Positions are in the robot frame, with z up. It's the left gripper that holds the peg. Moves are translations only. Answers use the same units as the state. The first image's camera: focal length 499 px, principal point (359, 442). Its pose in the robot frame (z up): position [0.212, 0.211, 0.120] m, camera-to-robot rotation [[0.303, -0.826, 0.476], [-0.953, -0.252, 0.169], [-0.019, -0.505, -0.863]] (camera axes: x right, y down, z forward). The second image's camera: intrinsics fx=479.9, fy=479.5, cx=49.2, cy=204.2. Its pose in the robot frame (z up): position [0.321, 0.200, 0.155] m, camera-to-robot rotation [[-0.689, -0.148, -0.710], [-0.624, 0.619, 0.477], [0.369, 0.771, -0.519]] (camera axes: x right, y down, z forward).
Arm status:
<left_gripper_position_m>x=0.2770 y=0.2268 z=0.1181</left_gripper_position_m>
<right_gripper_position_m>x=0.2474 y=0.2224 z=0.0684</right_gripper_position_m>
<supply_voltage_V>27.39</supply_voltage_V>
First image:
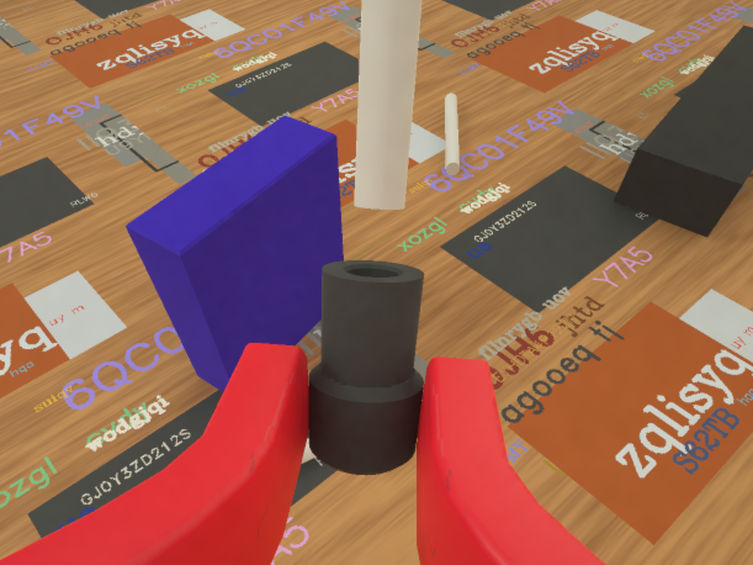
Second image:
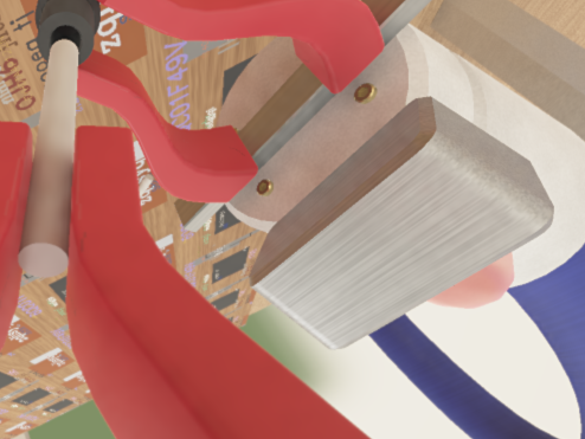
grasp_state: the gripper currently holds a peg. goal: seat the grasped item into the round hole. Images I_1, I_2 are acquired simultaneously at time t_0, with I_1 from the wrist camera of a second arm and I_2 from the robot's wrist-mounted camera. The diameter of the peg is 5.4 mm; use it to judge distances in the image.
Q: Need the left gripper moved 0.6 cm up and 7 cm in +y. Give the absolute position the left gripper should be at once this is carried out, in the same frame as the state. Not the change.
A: x=0.2770 y=0.2968 z=0.1241
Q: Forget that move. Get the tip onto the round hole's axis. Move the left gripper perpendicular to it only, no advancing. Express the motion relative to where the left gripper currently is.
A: x=-0.0001 y=0.0002 z=0.0001
